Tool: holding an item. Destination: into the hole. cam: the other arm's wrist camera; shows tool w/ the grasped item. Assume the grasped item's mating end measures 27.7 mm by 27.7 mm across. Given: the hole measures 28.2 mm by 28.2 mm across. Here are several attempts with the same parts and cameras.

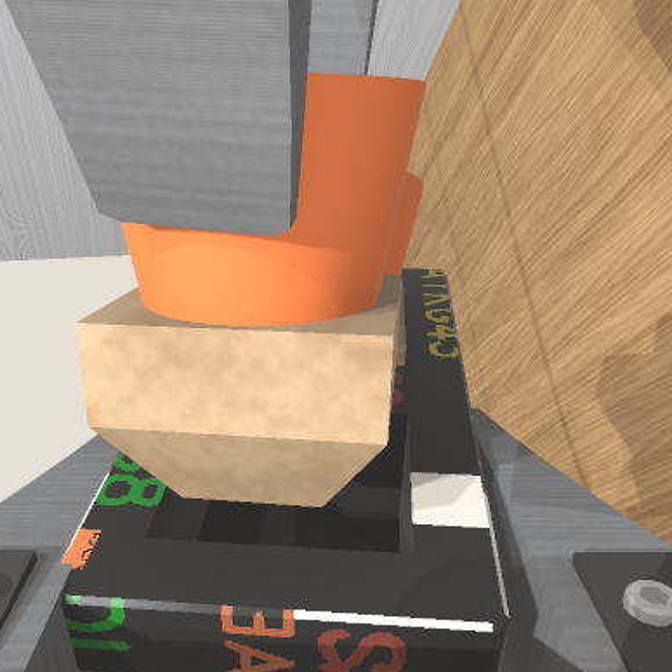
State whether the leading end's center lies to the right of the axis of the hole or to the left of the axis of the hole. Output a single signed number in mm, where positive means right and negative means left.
-3.2
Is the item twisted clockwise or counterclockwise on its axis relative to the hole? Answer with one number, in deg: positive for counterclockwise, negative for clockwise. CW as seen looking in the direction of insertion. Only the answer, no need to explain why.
-3
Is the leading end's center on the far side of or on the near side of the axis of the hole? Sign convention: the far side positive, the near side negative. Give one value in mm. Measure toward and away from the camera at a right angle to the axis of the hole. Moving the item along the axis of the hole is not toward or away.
-3.7
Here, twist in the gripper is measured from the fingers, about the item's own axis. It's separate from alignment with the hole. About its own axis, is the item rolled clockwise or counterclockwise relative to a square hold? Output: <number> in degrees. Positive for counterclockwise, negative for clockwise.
5
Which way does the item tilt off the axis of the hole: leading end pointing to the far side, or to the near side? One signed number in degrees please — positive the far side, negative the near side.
-10

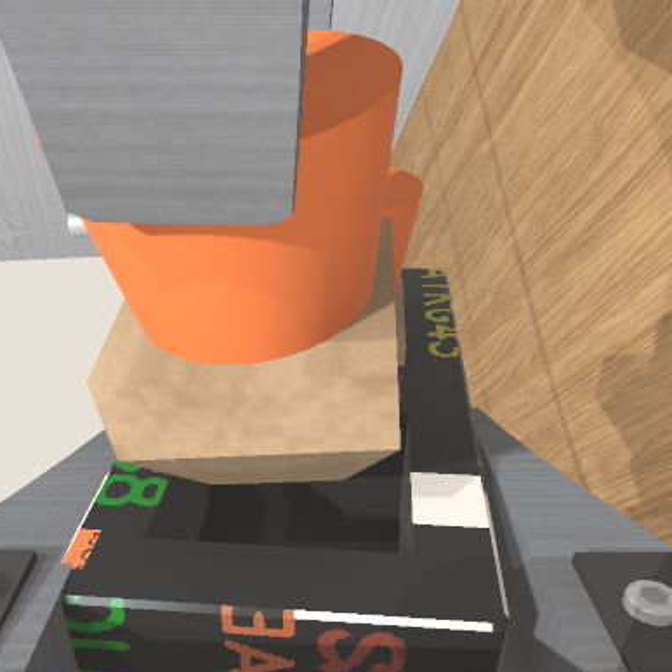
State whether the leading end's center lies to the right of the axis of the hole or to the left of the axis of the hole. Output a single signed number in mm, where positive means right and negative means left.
-1.0
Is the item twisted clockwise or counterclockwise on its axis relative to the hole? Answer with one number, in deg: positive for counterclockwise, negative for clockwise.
1
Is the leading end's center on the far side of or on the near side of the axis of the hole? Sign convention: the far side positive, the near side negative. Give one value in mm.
2.1
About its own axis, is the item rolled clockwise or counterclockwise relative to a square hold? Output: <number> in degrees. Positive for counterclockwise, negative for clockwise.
0
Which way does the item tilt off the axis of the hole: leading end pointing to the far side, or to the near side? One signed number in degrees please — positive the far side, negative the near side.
9

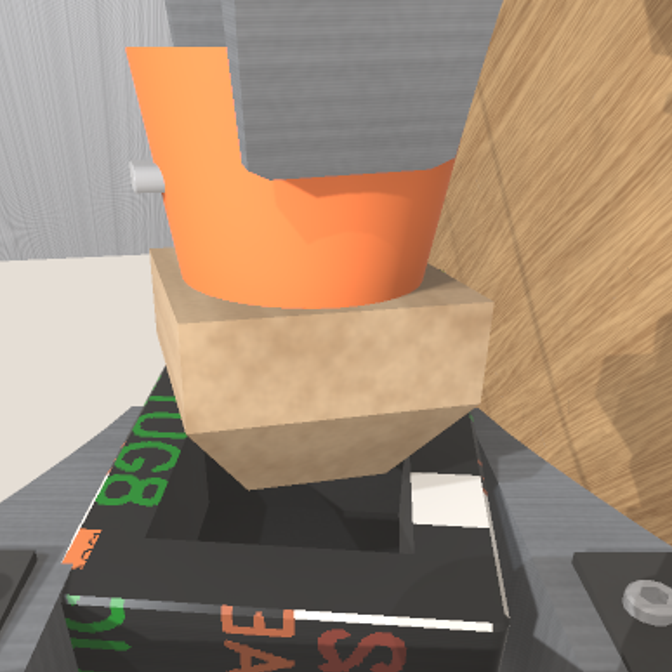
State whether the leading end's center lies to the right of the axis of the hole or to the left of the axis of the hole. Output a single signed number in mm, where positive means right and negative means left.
1.0
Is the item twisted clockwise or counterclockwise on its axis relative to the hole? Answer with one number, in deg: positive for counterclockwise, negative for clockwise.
20
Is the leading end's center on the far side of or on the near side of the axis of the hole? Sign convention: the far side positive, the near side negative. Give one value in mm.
-2.9
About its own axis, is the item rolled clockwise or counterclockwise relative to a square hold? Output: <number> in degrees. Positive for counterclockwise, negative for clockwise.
0
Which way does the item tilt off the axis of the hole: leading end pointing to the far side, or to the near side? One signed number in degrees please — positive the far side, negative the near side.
-6

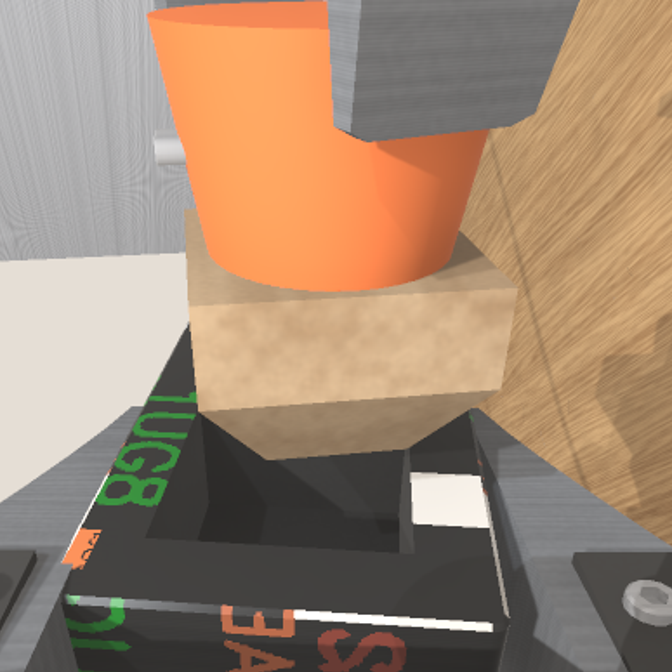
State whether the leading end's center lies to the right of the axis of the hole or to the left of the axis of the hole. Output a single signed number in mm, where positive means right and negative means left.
3.9
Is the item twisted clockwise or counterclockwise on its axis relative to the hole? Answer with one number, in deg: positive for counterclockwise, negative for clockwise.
13
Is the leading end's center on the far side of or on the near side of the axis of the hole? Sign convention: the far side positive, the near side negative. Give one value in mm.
-0.5
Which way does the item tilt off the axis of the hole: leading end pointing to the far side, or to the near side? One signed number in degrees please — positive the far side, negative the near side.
0

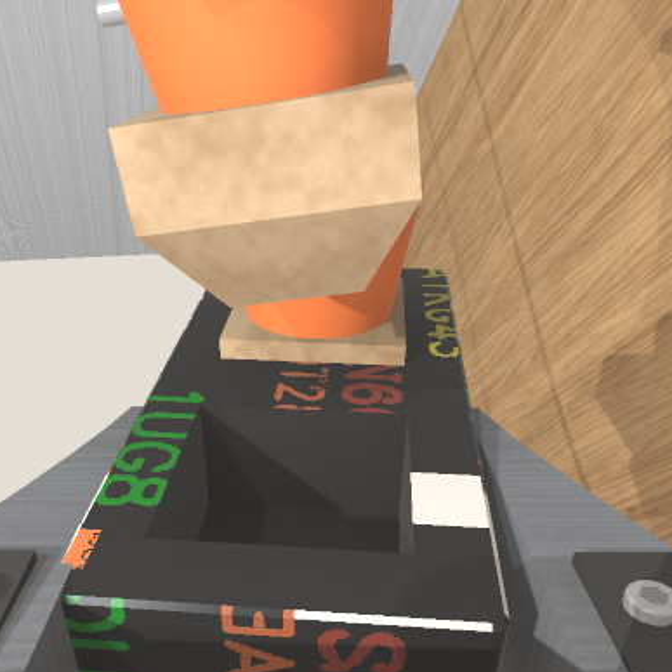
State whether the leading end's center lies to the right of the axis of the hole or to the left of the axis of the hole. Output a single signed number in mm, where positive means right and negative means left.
1.3
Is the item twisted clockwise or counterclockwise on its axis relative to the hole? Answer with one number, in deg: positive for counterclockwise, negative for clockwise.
1
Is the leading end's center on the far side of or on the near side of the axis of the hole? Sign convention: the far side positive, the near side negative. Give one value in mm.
12.1
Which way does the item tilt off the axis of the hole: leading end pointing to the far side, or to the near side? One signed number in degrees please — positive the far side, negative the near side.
-4

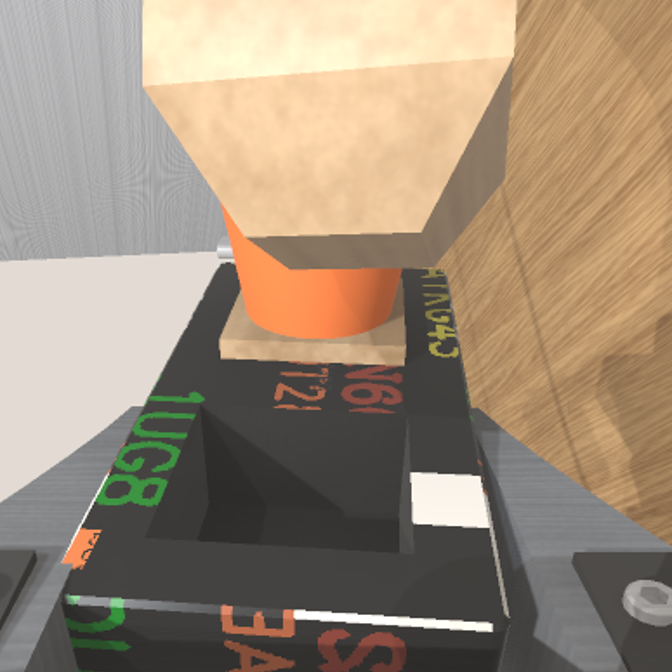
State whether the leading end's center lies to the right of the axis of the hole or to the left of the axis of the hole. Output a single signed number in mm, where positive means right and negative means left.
5.5
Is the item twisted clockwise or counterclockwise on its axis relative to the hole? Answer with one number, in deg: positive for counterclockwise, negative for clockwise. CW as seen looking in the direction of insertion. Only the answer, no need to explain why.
-9
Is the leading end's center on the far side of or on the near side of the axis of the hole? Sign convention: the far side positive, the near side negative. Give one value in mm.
-5.0
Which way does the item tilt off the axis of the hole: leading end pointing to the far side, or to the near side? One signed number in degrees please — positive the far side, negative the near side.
-30

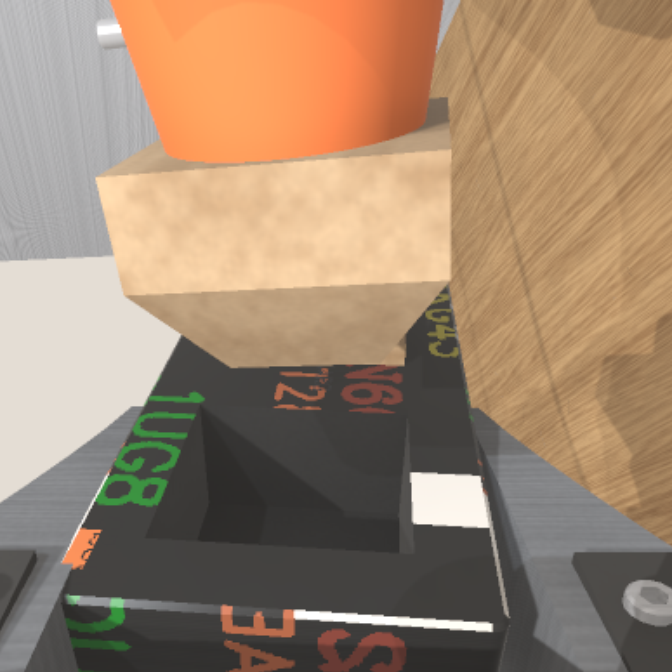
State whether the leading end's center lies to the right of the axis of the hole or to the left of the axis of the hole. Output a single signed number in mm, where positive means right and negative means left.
2.6
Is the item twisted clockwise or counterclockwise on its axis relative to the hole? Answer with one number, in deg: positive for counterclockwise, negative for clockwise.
-3
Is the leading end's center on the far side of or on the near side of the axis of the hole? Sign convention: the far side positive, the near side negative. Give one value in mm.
0.0
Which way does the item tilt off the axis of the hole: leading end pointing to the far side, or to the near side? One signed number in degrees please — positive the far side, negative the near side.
-2

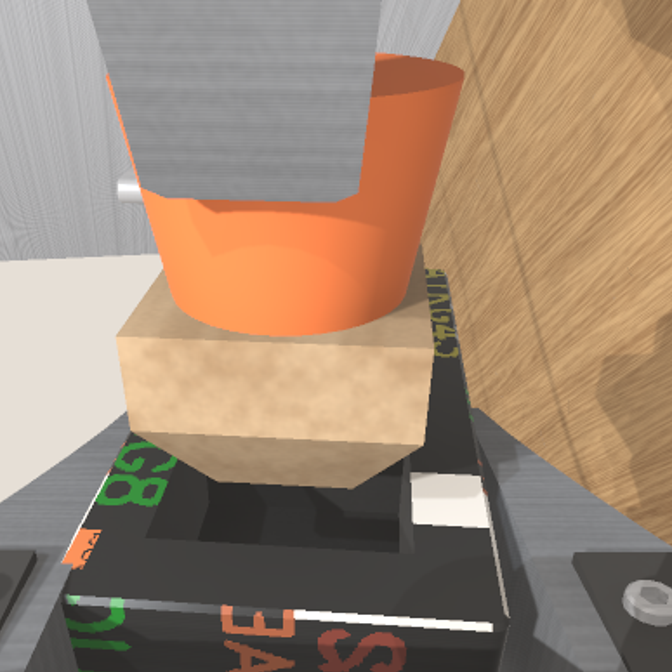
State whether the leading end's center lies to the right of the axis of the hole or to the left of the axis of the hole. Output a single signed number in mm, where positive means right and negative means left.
0.0
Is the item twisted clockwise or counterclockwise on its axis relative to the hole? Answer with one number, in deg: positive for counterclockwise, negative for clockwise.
0
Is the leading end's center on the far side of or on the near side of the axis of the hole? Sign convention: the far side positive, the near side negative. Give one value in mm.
0.0
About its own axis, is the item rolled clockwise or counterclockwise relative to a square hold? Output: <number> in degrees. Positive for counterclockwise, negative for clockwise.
0
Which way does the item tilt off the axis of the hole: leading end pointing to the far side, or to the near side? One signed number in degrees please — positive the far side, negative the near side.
0
